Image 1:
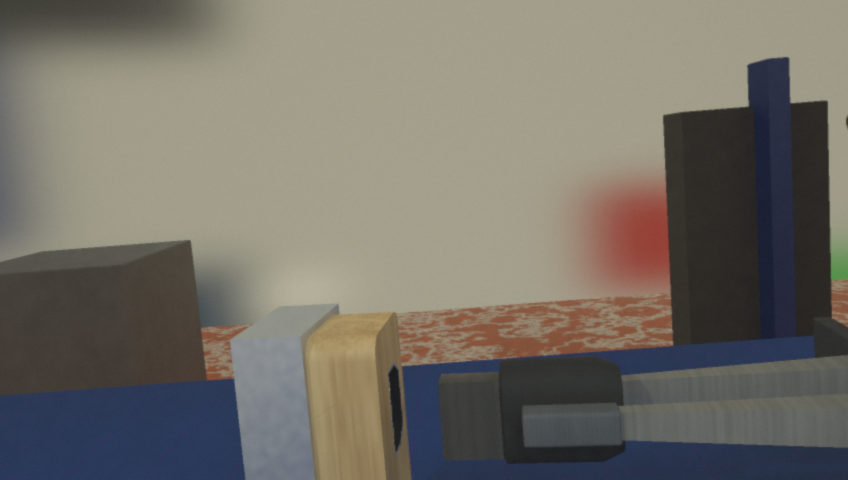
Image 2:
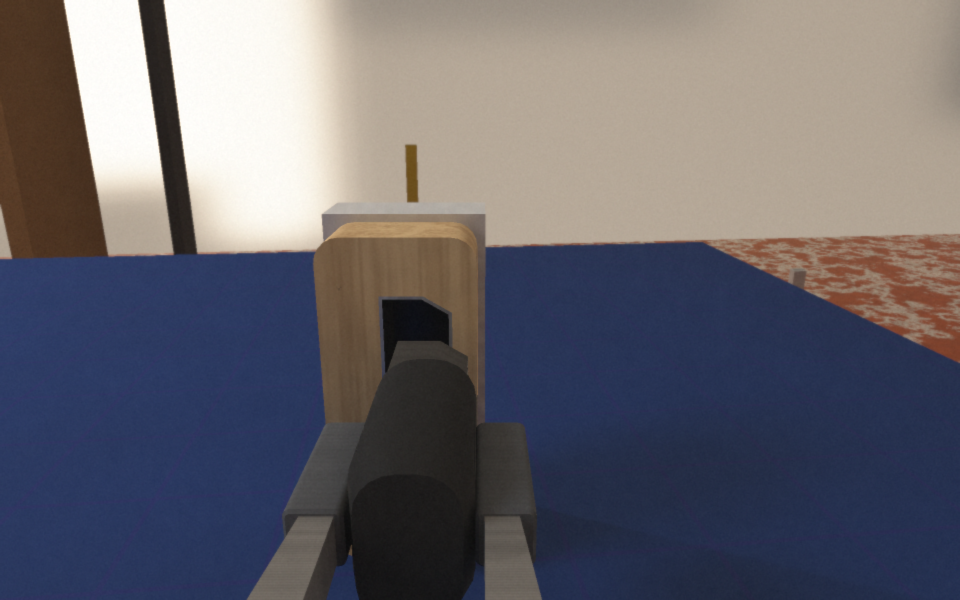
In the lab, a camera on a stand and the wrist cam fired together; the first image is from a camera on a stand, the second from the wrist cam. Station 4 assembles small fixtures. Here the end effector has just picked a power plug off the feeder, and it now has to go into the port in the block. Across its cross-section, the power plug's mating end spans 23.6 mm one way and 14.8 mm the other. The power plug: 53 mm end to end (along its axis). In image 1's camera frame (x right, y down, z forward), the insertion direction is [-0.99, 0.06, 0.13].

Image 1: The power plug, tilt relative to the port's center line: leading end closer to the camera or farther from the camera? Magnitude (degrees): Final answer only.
0°

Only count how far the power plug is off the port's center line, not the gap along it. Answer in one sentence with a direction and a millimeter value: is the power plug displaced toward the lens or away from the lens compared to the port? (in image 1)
It is displaced 6.2 mm away from the lens.

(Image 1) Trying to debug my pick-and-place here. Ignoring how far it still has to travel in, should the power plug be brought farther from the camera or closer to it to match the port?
Closer

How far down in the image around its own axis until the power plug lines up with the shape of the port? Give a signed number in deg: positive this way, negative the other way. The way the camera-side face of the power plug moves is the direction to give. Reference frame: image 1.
0

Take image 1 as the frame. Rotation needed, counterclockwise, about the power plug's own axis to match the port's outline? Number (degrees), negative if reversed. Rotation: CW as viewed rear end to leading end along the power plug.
0
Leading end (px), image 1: x=443, y=413
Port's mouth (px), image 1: x=396, y=405
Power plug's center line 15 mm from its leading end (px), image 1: x=492, y=411
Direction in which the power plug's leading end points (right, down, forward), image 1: [-0.99, 0.06, 0.13]
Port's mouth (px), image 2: x=416, y=348
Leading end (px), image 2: x=434, y=391
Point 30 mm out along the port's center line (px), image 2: x=402, y=406
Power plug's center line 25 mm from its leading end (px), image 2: x=424, y=450
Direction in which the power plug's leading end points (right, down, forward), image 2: [0.00, -0.29, 0.96]
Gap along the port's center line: 13.3 mm
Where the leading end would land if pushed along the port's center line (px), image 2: x=437, y=367
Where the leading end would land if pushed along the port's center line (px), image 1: x=400, y=414
